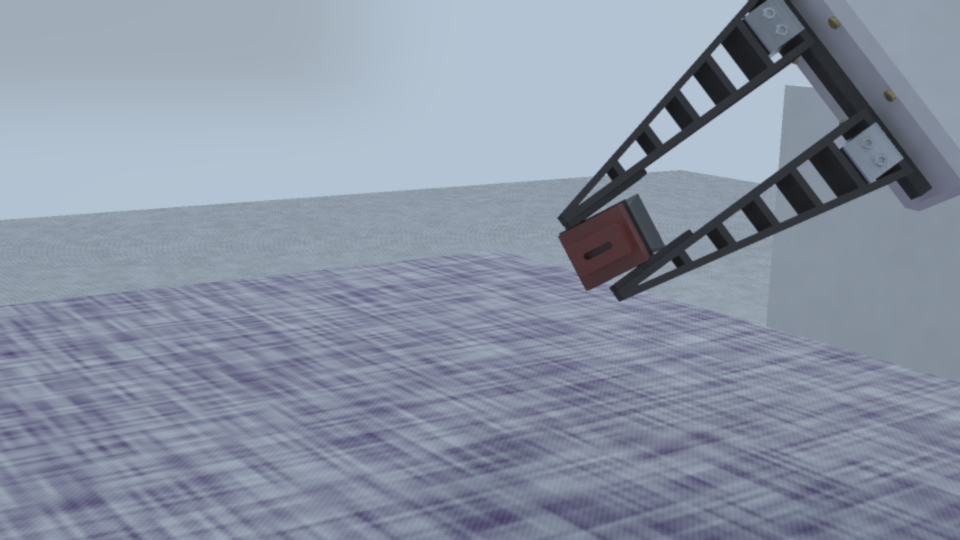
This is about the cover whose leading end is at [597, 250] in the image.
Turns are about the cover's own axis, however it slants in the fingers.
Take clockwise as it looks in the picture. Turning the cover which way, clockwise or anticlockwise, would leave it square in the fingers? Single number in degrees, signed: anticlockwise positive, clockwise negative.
9.2
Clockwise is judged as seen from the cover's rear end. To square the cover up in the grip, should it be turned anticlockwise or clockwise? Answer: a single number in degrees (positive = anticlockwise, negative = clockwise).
-9.2
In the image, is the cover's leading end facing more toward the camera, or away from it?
toward
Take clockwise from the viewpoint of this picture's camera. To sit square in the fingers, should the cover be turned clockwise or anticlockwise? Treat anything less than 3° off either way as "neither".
anticlockwise
